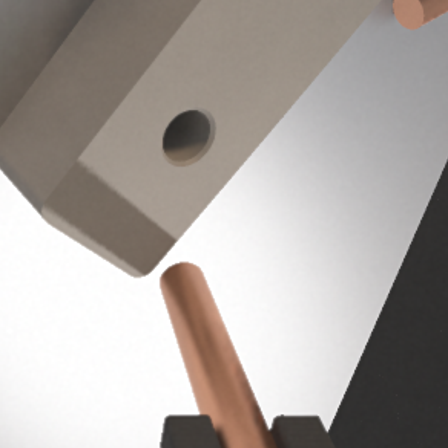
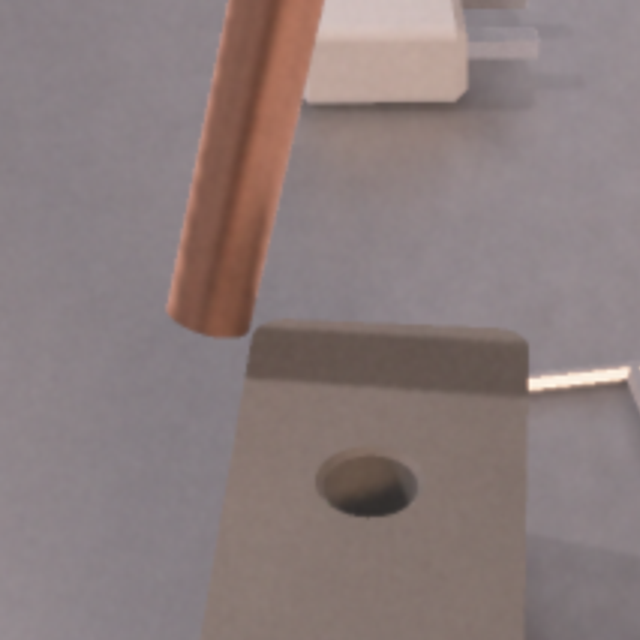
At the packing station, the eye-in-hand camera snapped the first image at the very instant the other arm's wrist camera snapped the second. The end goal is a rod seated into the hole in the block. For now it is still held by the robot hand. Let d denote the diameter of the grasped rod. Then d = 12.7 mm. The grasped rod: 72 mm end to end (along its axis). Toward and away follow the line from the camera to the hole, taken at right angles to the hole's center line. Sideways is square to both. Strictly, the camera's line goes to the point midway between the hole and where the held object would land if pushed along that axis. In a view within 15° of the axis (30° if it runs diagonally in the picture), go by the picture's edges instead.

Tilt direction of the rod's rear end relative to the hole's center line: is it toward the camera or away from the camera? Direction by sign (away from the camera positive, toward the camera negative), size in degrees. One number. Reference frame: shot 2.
11.0
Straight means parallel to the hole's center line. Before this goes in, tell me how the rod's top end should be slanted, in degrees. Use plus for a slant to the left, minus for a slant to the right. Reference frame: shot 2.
+16.9°
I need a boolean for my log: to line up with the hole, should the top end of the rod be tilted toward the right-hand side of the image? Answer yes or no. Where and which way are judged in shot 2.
no
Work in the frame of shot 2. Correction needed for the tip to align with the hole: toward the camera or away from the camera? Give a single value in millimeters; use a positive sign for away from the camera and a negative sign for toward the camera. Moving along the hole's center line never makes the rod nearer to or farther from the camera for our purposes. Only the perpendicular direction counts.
-34
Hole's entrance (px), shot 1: [188, 137]
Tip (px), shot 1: [181, 280]
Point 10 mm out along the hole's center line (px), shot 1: [210, 152]
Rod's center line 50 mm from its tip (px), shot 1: [226, 404]
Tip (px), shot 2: [208, 318]
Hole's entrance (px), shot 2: [370, 481]
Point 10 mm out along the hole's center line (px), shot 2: [367, 426]
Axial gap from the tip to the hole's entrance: 5 mm
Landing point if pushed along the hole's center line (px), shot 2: [211, 344]
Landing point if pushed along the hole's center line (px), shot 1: [172, 272]
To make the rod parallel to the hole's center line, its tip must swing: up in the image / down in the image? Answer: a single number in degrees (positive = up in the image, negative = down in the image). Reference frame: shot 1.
-13.2
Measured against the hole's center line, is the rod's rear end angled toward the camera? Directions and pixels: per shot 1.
Yes
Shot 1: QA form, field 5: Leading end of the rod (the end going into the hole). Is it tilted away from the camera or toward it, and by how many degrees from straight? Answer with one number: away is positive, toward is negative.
15.2°
